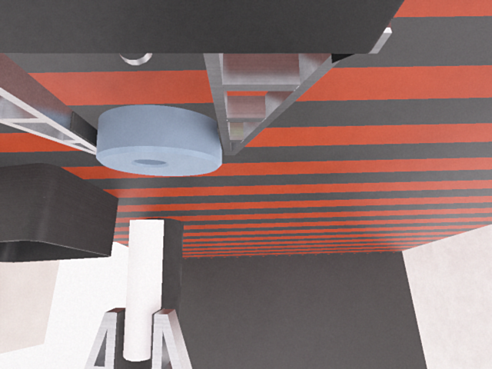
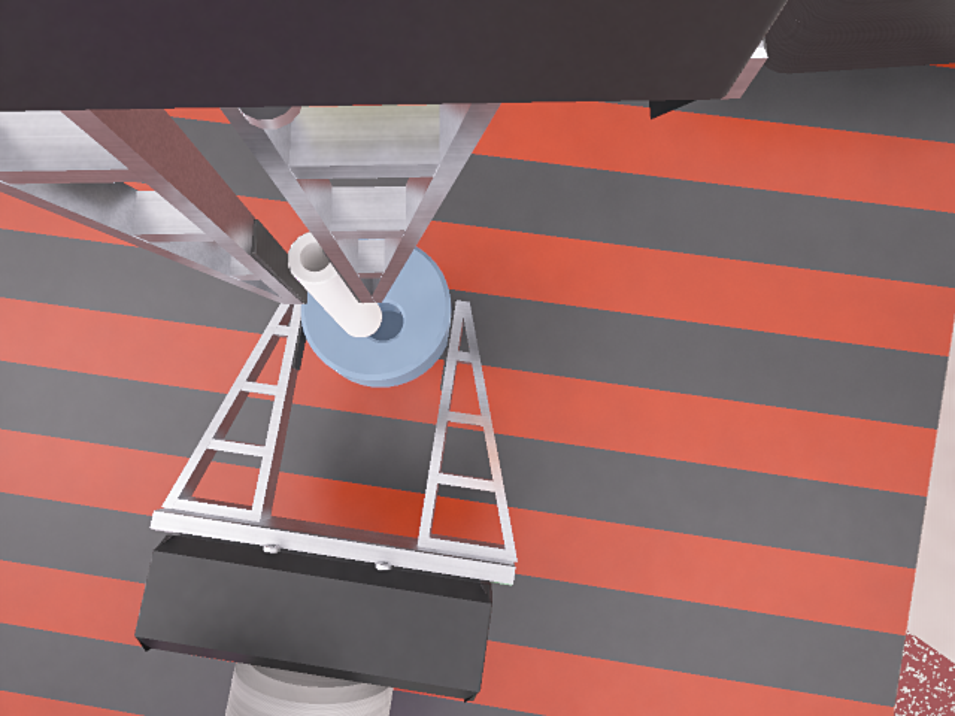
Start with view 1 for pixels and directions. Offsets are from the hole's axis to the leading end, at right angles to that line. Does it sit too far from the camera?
No.
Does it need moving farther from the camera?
Yes.
